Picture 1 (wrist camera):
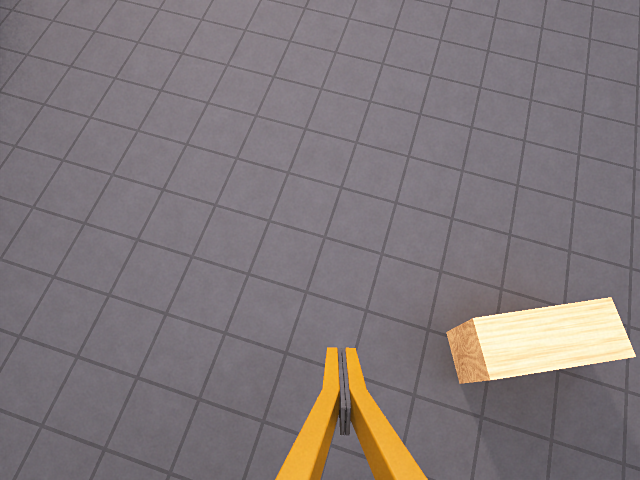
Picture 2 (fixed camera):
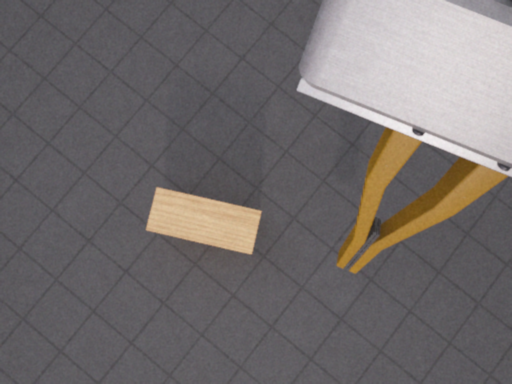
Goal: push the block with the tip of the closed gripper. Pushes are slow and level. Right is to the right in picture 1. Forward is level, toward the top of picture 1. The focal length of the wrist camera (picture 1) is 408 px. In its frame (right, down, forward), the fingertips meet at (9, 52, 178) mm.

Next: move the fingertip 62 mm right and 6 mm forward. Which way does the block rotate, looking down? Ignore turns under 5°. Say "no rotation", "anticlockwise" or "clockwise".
no rotation

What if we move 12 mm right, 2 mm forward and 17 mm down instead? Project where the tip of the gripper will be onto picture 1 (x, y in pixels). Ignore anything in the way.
(363, 359)

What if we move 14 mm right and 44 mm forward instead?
(368, 262)

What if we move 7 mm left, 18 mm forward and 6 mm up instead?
(326, 314)

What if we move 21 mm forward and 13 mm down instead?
(338, 317)
